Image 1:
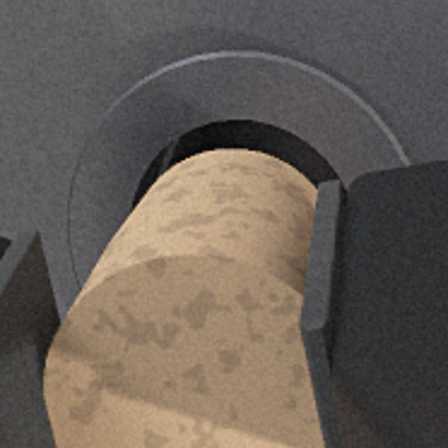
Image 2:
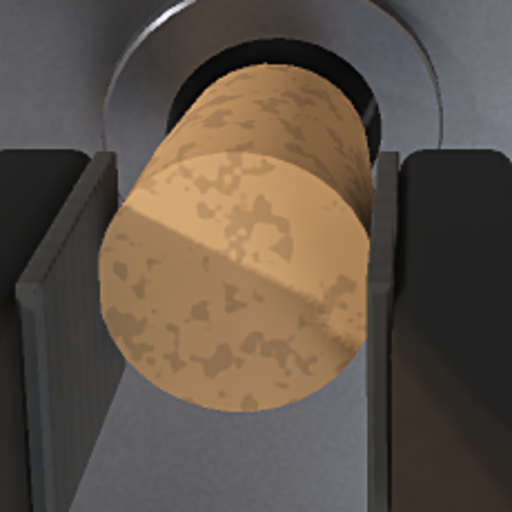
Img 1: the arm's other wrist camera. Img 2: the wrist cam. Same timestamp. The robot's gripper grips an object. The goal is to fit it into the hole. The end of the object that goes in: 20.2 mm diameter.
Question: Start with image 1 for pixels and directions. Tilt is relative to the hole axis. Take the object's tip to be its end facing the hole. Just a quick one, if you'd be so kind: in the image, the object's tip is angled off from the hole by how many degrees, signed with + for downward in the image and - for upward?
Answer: -6°

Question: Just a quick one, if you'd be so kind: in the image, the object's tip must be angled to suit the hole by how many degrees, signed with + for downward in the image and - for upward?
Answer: +6°

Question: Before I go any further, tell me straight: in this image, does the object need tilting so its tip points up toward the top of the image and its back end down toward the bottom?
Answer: No

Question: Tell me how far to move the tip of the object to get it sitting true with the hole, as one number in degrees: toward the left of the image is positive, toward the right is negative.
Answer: -7°

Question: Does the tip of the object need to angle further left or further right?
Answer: Further right
